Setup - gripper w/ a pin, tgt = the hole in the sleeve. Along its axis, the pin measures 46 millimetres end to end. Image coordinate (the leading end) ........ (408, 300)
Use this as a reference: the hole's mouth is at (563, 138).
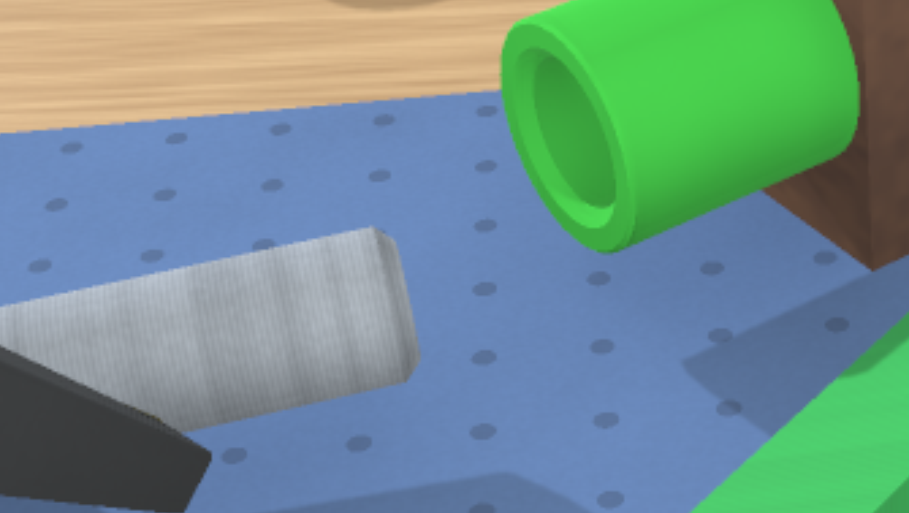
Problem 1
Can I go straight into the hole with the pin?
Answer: No. Tilt the pin's back end 10° down in the image and 18° closer to the camera, pivoting on its leading end. Move the pin 0.0078 m up in the image and 0.0006 m farther from the camera. Then push it straight in.

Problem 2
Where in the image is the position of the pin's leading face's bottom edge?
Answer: (420, 359)

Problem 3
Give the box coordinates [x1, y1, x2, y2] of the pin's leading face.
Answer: [395, 240, 420, 359]

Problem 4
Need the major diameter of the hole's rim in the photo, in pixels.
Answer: 162 px

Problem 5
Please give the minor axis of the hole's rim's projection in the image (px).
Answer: 66 px

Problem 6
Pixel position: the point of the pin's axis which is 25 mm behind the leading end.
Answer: (109, 366)

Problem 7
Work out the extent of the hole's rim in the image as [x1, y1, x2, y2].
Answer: [520, 61, 607, 213]

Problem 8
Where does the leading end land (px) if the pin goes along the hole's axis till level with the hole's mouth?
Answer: (599, 218)

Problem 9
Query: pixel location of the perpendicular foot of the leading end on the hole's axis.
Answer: (370, 216)
